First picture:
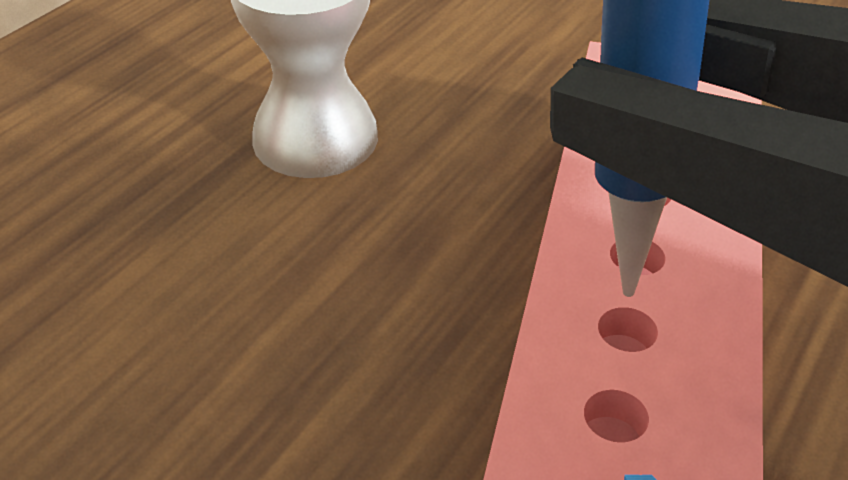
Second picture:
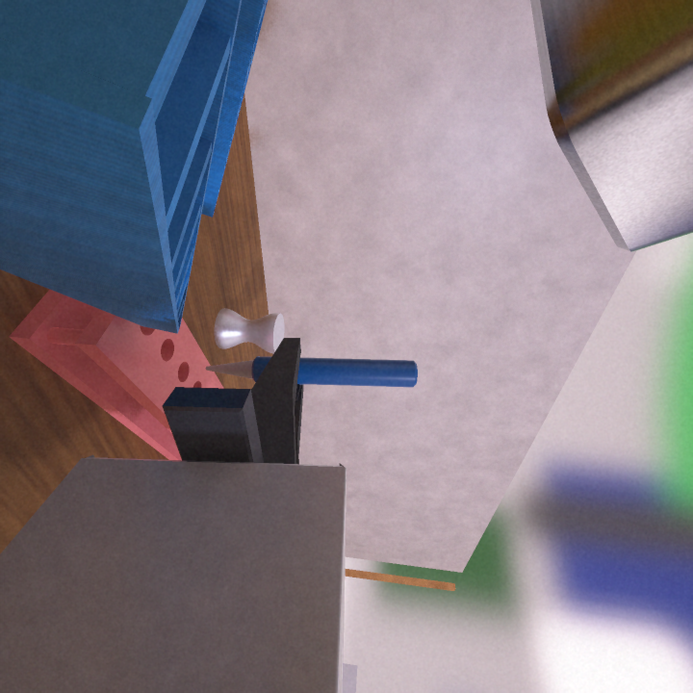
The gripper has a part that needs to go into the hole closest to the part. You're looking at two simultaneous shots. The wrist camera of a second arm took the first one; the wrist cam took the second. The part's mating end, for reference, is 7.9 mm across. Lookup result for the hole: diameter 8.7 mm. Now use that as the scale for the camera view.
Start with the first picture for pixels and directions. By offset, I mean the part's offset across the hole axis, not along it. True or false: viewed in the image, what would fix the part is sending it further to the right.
True
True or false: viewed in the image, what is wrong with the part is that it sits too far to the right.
False
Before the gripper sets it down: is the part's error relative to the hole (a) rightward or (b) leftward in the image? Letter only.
b
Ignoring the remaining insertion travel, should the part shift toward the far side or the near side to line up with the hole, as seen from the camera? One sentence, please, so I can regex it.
It should shift toward the far side.
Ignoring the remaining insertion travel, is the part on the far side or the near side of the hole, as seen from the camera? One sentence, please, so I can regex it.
It is on the near side.
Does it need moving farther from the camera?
Yes.
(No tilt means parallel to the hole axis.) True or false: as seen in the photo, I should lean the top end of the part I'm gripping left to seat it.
False
